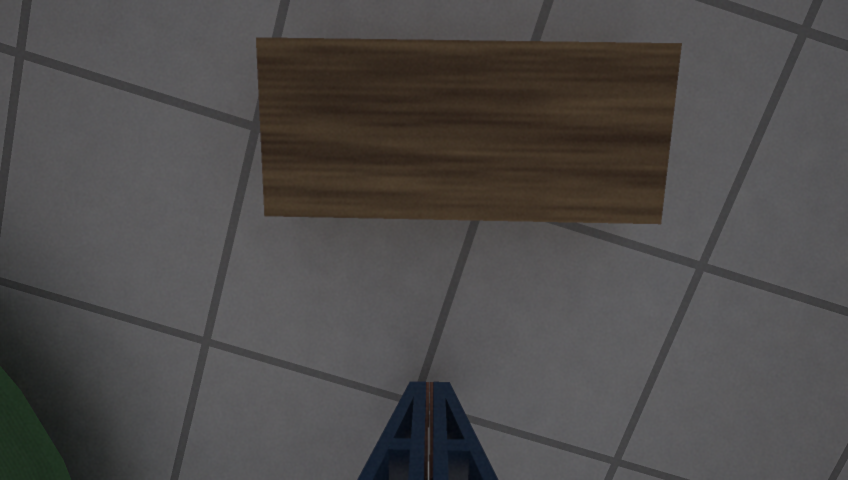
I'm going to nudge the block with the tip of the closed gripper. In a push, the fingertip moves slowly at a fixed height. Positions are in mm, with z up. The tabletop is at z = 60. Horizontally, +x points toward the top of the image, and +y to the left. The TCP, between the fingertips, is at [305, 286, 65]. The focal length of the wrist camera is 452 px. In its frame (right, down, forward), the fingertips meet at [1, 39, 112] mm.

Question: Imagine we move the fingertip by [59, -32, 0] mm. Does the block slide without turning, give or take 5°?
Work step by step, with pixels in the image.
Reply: The push goes from [429, 396] to [576, 151].
In the image, it goes mostly up.
The center of mass is at [461, 135].
The push's line passes right of the center of mass.
Pushing up, right of the center of mass, turns it counterclockwise.
Answer: No

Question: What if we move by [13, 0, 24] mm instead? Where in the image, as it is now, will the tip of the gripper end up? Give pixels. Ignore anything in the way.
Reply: [428, 397]

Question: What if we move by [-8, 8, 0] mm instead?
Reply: [397, 427]

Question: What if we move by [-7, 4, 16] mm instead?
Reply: [411, 464]
